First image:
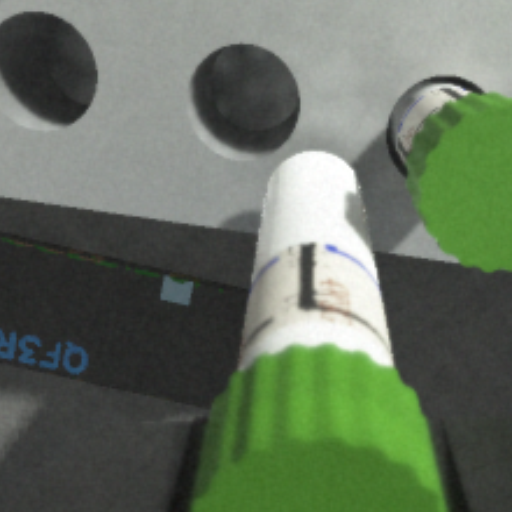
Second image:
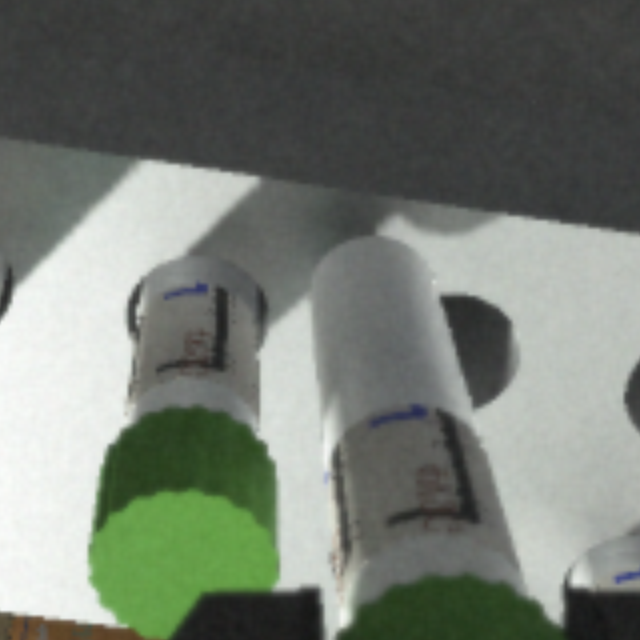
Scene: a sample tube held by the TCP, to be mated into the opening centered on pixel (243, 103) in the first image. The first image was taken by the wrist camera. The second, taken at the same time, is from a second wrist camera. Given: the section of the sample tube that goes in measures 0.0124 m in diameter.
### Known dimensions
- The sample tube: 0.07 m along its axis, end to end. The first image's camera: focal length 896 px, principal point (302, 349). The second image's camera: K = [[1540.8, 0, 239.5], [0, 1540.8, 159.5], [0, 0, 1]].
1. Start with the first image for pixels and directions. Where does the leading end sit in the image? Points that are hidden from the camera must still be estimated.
(313, 197)
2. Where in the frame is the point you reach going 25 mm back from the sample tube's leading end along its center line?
(314, 268)
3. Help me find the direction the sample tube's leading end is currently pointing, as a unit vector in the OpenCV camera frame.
[0.01, -0.44, 0.90]
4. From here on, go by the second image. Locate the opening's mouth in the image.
(449, 355)
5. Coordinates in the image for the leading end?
(371, 290)
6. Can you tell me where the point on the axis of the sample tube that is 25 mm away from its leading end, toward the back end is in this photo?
(396, 416)
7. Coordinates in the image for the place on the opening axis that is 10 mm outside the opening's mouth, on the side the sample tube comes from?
(461, 410)
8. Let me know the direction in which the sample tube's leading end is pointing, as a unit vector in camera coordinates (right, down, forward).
[0.00, -0.33, 0.94]
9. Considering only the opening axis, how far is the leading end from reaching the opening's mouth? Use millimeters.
6.3 mm
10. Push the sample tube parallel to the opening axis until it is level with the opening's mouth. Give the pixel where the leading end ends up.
(366, 260)
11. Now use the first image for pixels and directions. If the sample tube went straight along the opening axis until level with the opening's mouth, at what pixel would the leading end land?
(313, 188)
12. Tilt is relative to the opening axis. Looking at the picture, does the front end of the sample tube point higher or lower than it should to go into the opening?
higher
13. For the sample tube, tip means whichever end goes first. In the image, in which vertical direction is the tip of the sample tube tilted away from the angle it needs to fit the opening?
Up
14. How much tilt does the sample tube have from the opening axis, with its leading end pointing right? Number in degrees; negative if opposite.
0
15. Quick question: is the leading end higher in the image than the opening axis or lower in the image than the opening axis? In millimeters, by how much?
11.1 mm lower
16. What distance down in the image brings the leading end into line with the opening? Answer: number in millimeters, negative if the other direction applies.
-11.1
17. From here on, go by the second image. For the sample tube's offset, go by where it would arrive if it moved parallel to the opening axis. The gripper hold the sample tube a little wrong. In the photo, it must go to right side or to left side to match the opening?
Right side
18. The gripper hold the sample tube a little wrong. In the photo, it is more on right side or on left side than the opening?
Left side
